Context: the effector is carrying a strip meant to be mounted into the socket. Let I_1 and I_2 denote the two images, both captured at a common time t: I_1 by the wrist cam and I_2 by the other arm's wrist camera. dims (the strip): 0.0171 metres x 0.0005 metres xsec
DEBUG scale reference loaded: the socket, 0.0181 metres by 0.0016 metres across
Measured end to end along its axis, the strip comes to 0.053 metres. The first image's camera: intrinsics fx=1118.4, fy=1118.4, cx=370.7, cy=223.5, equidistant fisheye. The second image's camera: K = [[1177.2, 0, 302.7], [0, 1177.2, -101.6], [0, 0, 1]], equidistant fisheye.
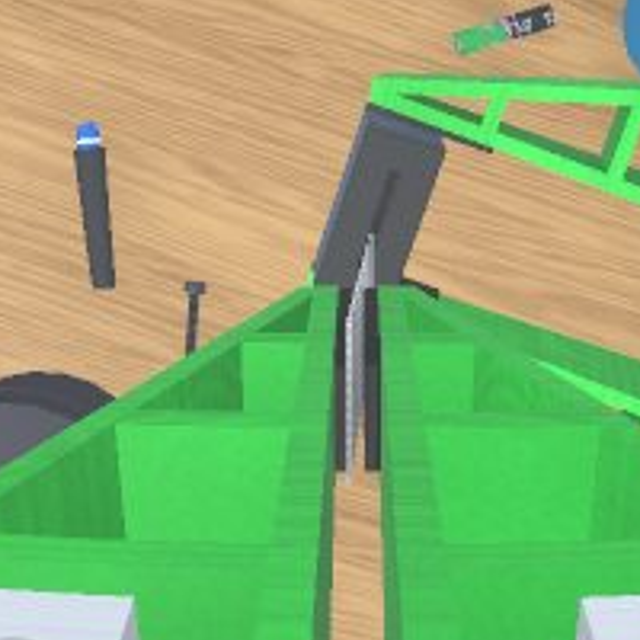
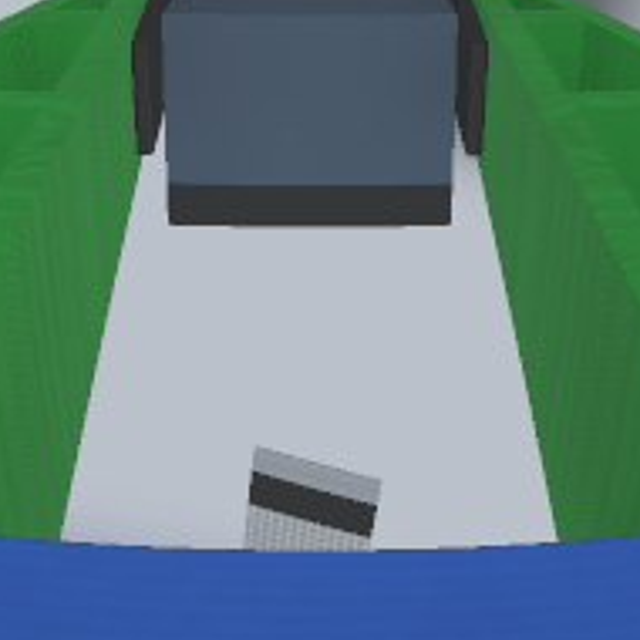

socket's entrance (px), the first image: (378, 220)
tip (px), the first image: (370, 292)
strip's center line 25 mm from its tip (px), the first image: (362, 334)
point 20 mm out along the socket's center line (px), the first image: (380, 254)
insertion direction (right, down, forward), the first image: [-0.01, -0.26, 0.96]
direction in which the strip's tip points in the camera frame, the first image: [0.04, -0.14, 0.99]
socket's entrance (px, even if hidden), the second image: (309, 204)
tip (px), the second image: (317, 464)
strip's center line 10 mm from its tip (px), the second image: (309, 520)
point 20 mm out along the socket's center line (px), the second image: (309, 356)
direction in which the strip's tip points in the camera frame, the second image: [0.10, -0.98, -0.20]
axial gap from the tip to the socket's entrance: 37.0 mm
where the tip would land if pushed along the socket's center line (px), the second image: (318, 200)
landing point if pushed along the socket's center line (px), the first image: (368, 223)

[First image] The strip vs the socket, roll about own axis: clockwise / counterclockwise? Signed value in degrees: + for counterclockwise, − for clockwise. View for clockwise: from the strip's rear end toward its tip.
18

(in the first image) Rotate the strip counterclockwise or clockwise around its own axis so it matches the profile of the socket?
clockwise

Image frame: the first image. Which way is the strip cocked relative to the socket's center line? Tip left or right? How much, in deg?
right, 3°

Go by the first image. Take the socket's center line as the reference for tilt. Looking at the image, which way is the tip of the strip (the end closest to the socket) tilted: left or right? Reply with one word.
right

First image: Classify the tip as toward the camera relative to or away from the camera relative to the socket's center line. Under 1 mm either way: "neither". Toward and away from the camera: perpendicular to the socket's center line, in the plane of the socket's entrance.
neither

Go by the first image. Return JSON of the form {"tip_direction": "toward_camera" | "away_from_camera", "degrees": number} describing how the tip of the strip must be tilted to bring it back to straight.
{"tip_direction": "toward_camera", "degrees": 7}

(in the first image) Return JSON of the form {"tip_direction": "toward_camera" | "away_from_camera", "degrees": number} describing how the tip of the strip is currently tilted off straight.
{"tip_direction": "away_from_camera", "degrees": 7}

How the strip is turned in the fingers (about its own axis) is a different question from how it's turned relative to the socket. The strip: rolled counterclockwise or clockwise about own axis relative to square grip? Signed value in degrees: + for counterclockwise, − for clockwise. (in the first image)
0

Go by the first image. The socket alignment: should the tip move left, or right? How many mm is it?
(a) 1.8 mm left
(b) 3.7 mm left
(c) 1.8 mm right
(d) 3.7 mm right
c
